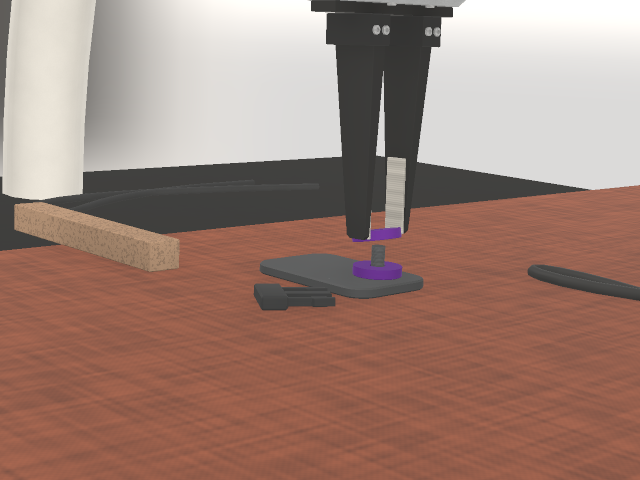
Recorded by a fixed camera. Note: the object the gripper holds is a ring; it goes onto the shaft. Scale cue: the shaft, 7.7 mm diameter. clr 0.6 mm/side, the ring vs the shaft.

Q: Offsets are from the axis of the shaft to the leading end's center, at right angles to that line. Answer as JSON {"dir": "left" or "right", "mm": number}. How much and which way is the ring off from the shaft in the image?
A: {"dir": "left", "mm": 1.1}

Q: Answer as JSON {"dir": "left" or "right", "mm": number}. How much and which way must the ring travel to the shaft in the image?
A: {"dir": "right", "mm": 1.1}

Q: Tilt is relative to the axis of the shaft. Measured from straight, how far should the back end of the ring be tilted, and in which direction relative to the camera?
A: 8°, toward the camera

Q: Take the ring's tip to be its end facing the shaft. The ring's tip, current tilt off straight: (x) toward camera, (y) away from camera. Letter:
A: x

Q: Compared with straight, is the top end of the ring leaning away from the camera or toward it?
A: Away

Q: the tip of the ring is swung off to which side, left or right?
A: right
